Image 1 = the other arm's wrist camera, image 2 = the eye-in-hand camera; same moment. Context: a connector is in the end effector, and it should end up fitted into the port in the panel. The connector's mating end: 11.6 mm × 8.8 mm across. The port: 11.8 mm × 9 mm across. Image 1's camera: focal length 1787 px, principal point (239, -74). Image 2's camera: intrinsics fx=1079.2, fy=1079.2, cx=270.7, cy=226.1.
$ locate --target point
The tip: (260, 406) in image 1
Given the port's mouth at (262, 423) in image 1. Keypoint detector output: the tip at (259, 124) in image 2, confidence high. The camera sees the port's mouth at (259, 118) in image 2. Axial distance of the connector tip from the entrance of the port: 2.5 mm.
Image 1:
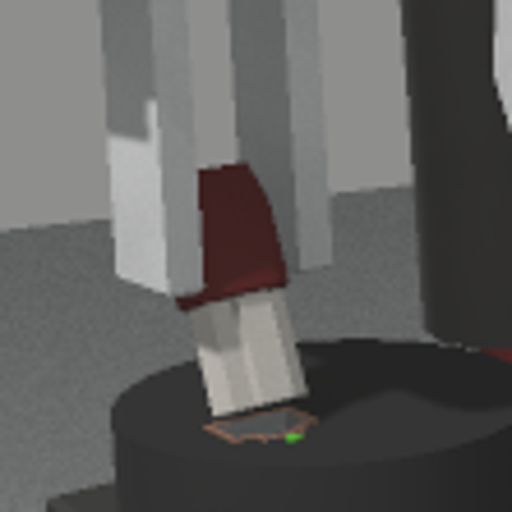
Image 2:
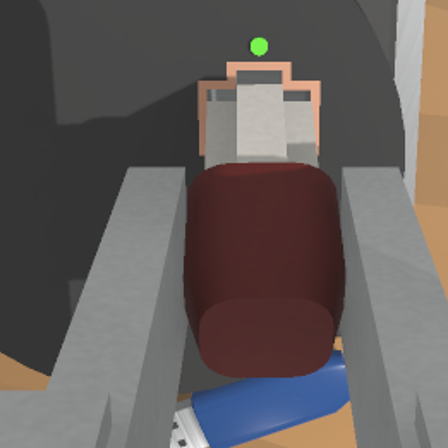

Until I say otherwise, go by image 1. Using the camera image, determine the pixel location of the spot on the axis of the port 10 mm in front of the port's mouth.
(257, 352)

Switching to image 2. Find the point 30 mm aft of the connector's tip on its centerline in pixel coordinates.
(265, 314)

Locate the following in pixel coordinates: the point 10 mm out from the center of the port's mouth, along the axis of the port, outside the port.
(259, 143)

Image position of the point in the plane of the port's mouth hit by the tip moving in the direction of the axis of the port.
(259, 118)

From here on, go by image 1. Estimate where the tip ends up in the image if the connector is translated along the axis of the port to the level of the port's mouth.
(261, 423)

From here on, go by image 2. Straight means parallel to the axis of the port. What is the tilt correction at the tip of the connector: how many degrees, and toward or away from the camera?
20° away from the camera

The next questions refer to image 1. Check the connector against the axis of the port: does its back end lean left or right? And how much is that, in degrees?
Left, 10°

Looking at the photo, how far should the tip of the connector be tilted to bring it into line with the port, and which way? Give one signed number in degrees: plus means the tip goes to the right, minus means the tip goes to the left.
-10°
